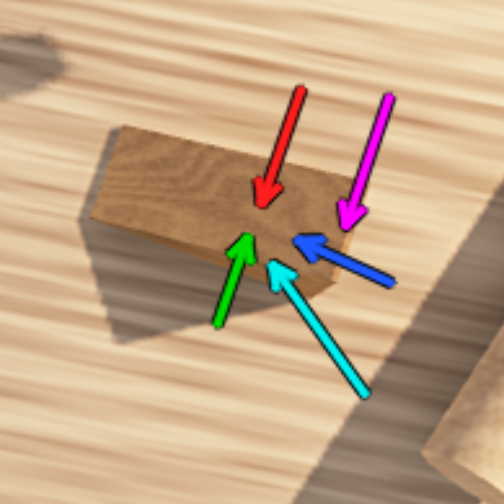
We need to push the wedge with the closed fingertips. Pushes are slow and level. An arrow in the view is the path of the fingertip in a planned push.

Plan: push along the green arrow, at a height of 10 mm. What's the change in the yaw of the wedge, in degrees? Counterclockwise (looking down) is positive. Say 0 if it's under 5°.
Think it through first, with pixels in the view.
The push goes from (217, 324) to (247, 238).
In the view, it goes mostly up.
The center of mass is at (255, 216).
The push's line passes through the center of mass.
Pushing up, through the center of mass, slides it with almost no turn.
Answer: 0
